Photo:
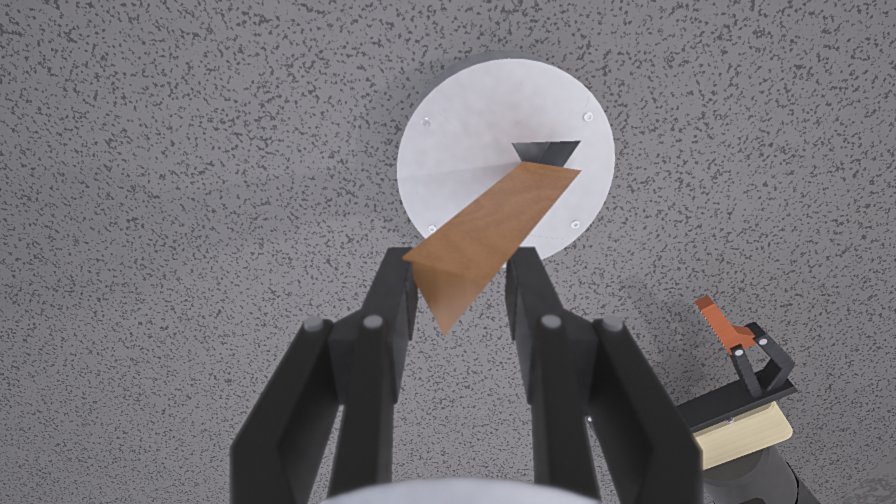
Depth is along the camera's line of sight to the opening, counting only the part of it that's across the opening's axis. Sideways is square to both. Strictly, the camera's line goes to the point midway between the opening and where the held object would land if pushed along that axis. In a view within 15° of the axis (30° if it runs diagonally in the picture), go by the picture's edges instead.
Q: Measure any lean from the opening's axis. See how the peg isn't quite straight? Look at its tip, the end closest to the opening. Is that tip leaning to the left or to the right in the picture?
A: Right

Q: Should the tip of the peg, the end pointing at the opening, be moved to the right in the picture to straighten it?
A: No

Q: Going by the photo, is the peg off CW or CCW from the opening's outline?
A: It's off 2° CW.

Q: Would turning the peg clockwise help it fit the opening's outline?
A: No.

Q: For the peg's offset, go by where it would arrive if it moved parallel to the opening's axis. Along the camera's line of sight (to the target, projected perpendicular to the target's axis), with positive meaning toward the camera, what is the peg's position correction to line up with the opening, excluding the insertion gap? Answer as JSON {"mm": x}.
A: {"mm": 8.8}

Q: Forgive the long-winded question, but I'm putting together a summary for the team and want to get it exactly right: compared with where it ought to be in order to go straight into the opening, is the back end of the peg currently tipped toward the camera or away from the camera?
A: Toward
